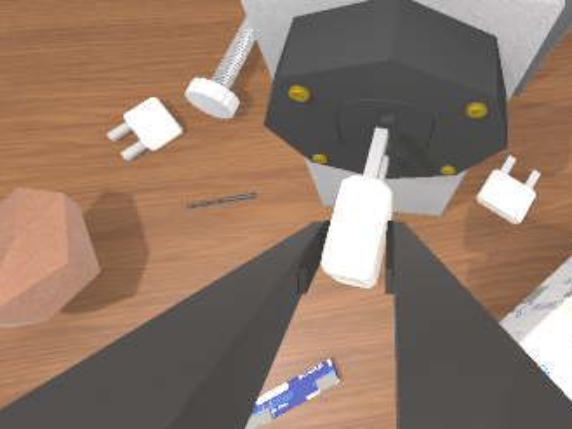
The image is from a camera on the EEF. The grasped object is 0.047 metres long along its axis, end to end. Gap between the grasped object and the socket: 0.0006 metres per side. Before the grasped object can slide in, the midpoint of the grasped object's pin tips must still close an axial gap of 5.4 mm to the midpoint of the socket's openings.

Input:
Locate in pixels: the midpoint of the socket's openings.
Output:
(384, 131)

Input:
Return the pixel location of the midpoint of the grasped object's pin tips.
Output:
(383, 145)

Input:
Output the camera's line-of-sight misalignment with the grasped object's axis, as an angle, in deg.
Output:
66.8 deg

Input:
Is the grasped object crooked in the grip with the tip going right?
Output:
yes

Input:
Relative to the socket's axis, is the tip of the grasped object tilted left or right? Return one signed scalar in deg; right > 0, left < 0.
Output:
7.7

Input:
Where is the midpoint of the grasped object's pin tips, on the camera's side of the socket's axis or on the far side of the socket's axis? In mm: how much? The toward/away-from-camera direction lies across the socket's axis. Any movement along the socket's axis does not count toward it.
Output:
far side, 0.2 mm
